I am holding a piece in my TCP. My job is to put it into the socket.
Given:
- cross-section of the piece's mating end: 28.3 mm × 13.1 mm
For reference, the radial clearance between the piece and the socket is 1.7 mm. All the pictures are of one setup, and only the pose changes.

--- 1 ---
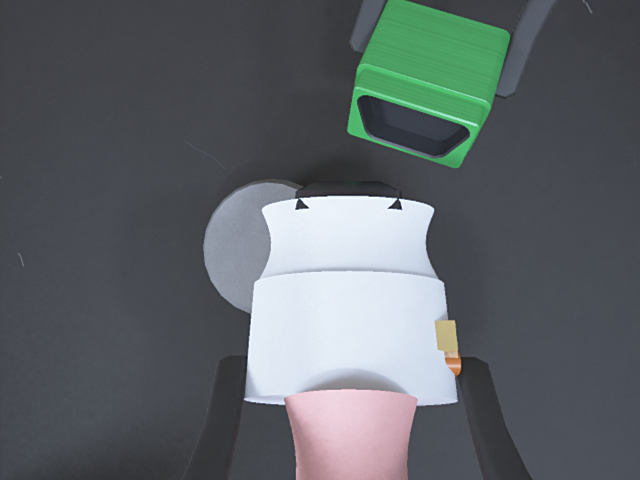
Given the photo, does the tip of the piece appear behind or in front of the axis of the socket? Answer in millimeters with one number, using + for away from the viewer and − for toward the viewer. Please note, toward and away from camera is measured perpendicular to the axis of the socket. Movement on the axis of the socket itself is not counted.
5.4

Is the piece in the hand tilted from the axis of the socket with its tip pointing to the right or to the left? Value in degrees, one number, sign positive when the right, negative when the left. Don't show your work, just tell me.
-19

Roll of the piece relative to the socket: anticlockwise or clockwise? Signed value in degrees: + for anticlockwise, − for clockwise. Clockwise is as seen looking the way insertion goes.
4
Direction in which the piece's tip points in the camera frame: [0.01, -0.90, 0.44]
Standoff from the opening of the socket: 22.7 mm

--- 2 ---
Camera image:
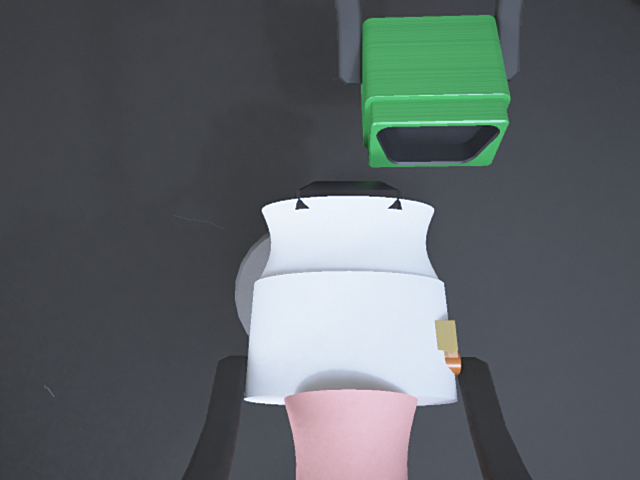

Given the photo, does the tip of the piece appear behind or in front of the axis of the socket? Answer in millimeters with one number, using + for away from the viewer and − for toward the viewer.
2.2

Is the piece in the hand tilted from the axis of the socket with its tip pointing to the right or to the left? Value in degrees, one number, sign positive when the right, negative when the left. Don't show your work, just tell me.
0

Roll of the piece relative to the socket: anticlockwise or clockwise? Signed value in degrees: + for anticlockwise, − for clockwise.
-1
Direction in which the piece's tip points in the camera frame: [0.01, -0.90, 0.44]
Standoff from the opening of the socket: 10.7 mm

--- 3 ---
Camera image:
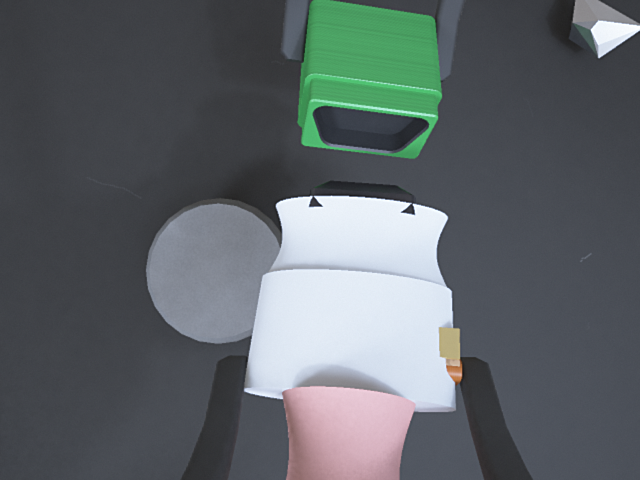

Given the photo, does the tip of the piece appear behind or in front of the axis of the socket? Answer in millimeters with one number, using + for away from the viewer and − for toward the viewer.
4.9

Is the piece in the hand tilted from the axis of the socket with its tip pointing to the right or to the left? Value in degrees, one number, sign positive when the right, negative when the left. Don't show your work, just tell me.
3

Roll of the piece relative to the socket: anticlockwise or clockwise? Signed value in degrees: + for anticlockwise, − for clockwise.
10
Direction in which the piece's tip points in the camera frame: [0.09, -0.89, 0.45]
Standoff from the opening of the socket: 16.9 mm

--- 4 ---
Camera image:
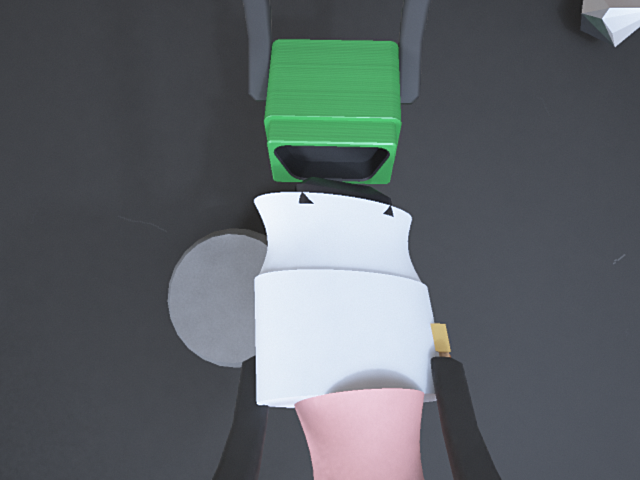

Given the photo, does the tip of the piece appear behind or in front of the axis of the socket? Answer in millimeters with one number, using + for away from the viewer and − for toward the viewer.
-2.3

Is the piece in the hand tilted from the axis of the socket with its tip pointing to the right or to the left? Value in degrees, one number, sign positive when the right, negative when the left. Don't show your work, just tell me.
-7

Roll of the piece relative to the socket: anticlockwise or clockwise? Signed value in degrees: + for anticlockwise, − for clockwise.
-25
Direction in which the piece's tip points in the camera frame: [-0.09, -0.90, 0.44]
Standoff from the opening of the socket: 10.2 mm

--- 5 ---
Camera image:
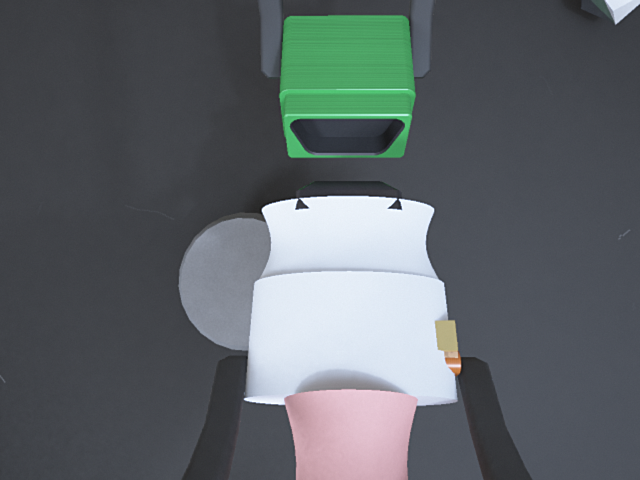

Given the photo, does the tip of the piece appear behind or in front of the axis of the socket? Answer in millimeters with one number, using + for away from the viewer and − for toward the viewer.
0.0

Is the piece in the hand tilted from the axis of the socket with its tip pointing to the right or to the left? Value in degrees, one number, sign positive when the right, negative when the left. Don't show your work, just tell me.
0

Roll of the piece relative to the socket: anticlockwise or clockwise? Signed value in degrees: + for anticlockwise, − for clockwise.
0
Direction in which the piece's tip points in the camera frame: [0.01, -0.90, 0.44]
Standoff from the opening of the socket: 17.9 mm

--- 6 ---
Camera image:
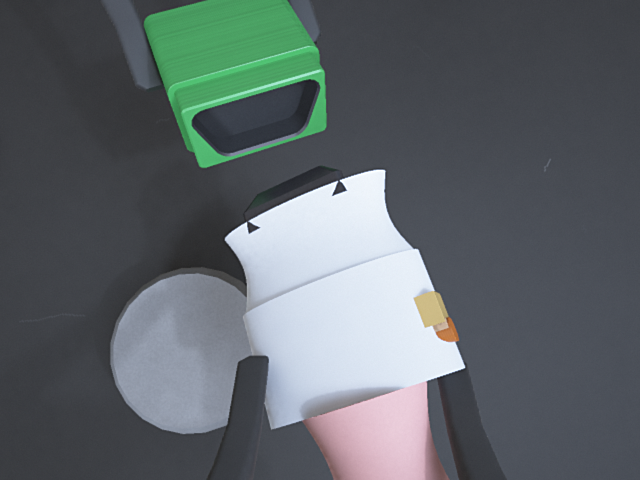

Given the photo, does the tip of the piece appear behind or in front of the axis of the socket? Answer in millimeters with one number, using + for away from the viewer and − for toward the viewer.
14.5

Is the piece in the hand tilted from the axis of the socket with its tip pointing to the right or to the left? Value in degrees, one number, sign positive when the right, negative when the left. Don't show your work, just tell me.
7

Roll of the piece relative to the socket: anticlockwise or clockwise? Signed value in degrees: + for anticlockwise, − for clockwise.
25
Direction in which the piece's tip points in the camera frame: [-0.30, -0.91, 0.28]
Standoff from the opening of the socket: 11.4 mm
